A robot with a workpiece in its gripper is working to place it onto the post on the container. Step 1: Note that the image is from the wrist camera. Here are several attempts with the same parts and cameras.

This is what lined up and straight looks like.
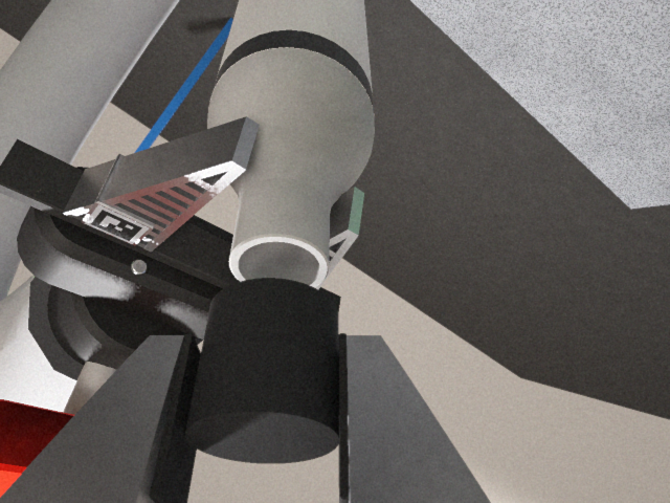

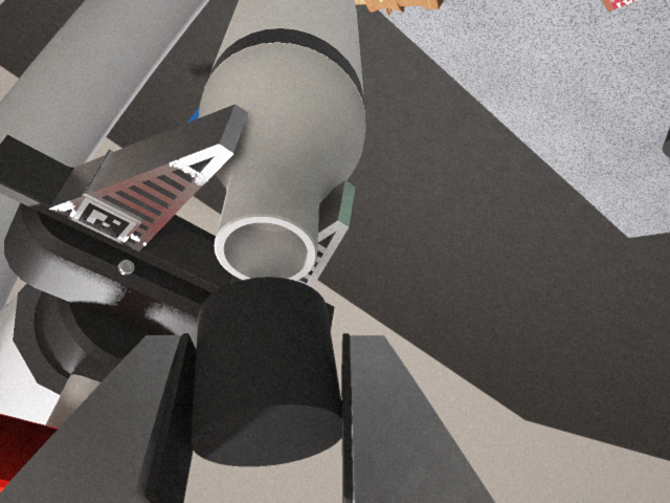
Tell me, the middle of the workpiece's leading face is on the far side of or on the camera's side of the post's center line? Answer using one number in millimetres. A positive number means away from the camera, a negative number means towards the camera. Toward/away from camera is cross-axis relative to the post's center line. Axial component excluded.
+6.0

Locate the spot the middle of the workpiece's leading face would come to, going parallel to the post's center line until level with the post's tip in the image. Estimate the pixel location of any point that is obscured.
(269,271)

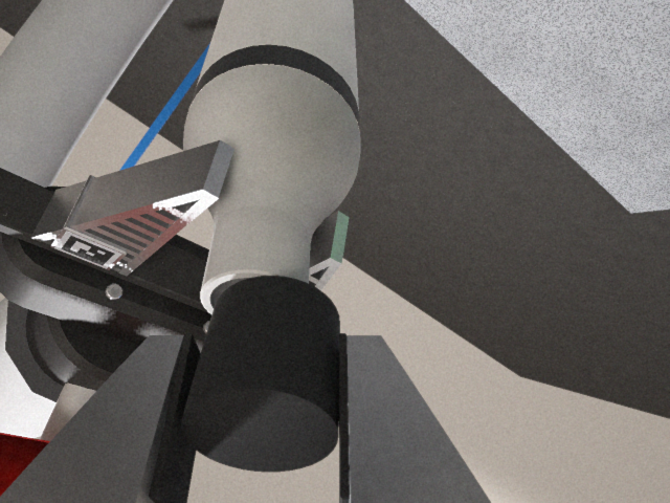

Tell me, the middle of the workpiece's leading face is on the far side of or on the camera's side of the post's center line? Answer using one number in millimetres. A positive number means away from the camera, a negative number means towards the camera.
+2.0

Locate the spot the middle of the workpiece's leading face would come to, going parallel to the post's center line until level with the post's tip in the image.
(278,310)

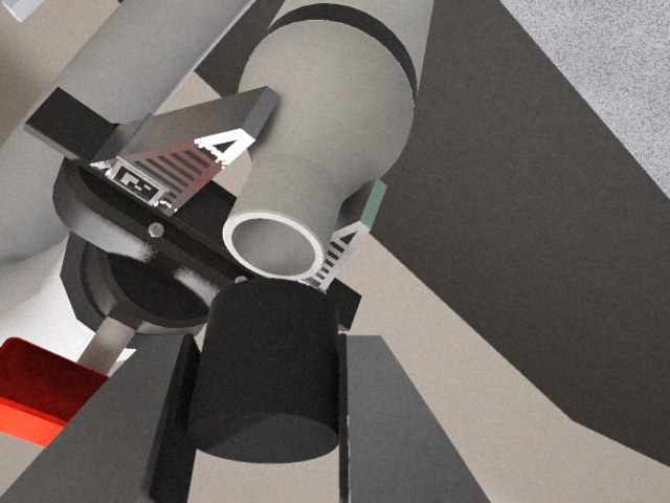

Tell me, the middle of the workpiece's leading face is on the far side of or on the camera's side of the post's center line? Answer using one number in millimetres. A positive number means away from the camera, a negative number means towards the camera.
+7.3

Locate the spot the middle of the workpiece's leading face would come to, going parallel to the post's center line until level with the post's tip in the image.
(288,273)

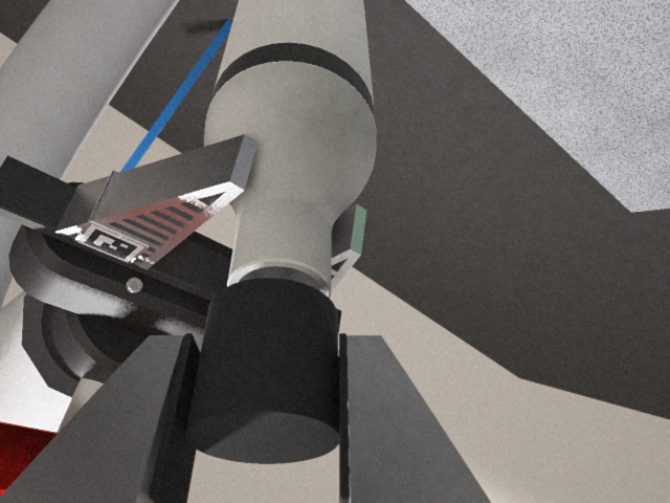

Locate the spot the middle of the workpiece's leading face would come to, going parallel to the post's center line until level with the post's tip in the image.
(275,292)

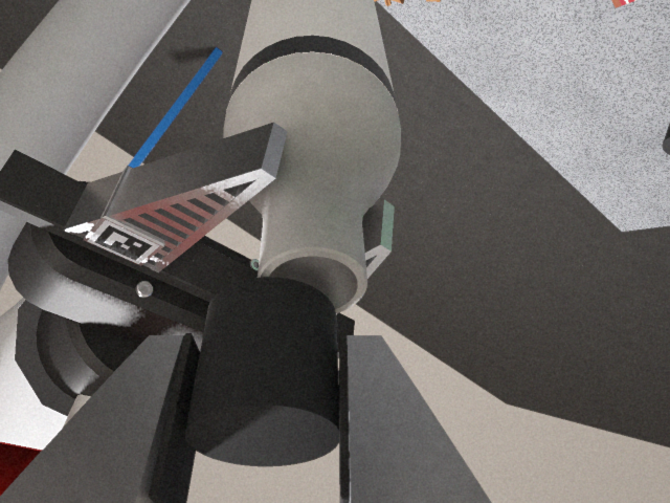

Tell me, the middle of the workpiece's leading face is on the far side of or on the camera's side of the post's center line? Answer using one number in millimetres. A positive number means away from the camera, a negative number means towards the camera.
+7.9

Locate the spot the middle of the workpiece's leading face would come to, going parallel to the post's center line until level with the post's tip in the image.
(273,307)

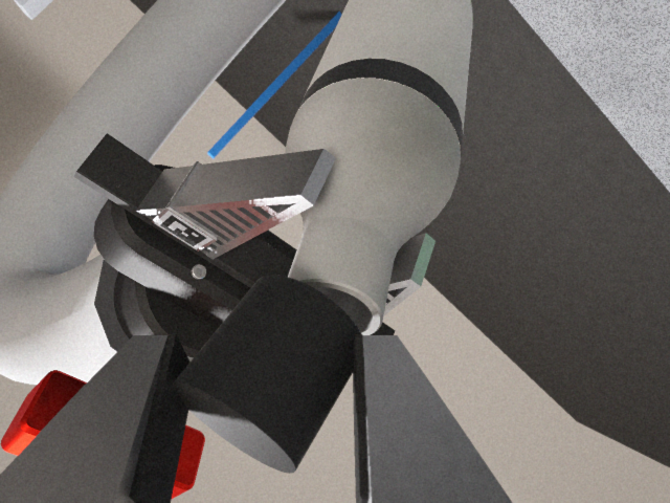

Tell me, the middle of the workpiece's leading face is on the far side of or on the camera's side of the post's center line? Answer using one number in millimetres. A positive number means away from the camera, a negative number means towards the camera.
-1.5

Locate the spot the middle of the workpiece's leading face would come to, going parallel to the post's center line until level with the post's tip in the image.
(313,304)
